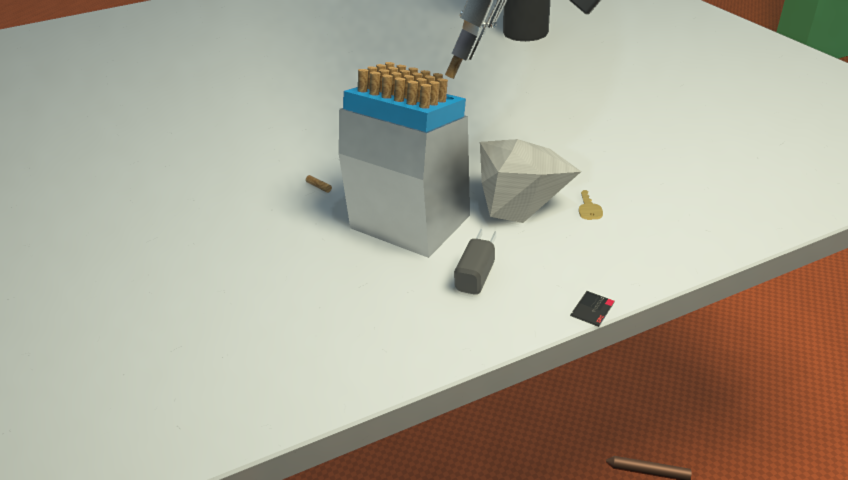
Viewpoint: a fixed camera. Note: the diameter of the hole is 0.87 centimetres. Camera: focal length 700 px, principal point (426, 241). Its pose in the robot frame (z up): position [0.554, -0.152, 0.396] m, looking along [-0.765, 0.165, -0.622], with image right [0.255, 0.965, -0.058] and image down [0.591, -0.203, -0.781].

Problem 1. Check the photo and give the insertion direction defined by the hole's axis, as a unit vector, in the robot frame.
[0.16, -0.18, -0.97]
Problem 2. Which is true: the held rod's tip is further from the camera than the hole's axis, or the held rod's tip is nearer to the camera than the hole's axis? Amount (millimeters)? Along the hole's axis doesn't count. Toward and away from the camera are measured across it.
Hard to tell from this view: probably between 3.0 mm nearer and 10.0 mm further. I'd look again from closer, or from another side.
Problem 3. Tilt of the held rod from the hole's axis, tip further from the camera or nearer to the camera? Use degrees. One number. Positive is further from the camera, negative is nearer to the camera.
-4
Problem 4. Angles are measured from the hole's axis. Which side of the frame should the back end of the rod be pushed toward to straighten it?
Left
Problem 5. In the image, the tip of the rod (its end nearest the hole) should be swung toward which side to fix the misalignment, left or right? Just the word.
right
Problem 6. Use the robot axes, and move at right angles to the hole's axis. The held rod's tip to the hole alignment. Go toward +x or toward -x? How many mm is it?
0.5 mm +x
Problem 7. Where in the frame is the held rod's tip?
(449, 76)
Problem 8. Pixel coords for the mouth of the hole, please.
(448, 98)
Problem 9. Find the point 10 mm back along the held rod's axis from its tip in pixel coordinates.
(454, 65)
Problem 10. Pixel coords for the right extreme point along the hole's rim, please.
(453, 98)
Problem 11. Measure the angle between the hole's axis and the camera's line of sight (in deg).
75
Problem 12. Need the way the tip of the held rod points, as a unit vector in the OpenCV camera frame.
[-0.41, 0.83, 0.37]
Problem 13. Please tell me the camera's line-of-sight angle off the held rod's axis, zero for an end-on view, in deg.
81
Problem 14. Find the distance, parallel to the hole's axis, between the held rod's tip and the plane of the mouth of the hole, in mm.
18.0 mm
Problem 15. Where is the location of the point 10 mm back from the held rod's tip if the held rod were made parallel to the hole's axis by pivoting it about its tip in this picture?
(450, 64)
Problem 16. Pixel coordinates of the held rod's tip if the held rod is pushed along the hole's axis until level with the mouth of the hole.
(447, 97)
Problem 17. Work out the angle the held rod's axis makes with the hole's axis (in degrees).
20
